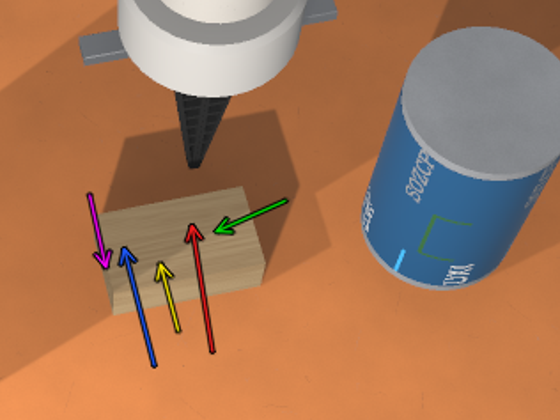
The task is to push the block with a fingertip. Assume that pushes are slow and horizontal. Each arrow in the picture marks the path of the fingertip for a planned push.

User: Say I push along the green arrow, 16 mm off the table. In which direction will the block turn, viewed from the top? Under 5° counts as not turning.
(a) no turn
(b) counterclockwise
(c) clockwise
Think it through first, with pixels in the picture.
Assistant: The push goes from [285, 200] to [216, 231].
In the picture, it goes mostly left.
The center of mass is at [177, 250].
The push's line passes through the center of mass.
Pushing left, through the center of mass, slides it with almost no turn.
Answer: a
